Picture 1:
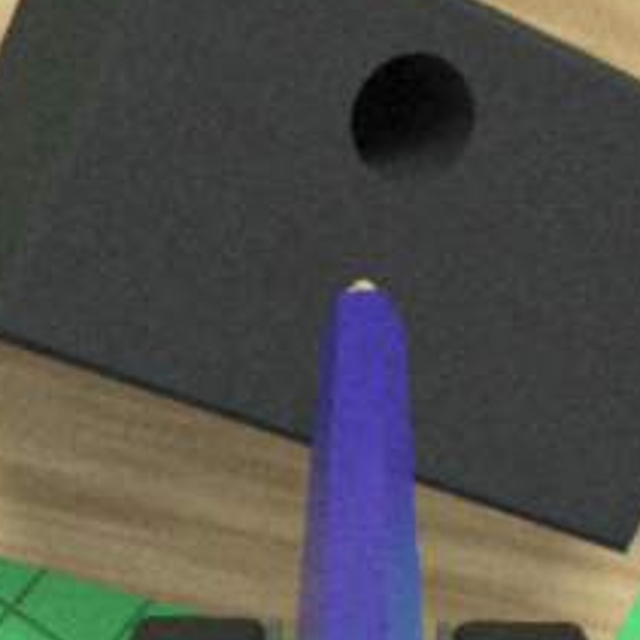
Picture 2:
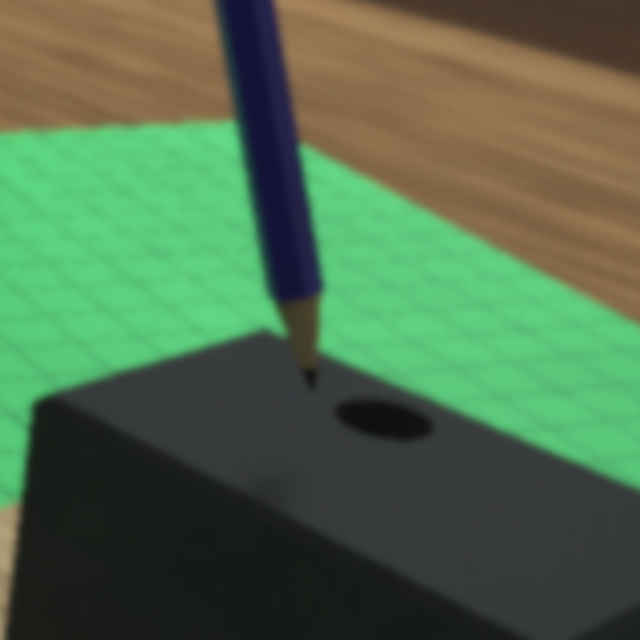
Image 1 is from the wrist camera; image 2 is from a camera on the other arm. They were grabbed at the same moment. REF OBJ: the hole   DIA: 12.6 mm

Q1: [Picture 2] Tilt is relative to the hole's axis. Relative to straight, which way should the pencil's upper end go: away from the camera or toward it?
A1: Its upper end should go toward the camera.
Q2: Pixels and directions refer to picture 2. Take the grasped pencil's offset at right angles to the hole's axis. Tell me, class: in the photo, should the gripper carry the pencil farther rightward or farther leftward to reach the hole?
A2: It should carry it farther rightward.
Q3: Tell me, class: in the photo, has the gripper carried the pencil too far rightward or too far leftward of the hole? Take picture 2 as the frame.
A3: It has carried it too far leftward.
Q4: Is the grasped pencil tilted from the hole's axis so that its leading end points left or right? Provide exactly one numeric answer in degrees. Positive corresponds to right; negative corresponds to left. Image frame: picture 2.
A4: 19
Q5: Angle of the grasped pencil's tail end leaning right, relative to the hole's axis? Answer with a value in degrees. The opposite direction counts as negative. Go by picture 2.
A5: -19
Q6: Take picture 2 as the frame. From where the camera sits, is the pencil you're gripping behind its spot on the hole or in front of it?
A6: In front
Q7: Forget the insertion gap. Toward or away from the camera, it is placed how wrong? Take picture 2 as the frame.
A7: Too much toward the camera
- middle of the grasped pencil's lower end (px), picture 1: (363, 281)
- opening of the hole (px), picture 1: (413, 119)
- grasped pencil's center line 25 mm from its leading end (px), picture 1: (362, 374)
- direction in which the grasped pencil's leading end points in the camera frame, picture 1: [0.03, -0.35, 0.94]
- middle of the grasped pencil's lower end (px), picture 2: (313, 389)
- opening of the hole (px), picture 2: (383, 419)
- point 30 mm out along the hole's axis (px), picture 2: (429, 199)
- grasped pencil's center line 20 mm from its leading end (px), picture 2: (285, 235)
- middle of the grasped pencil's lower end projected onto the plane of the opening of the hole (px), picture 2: (303, 442)
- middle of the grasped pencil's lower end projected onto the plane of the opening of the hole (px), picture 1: (338, 260)
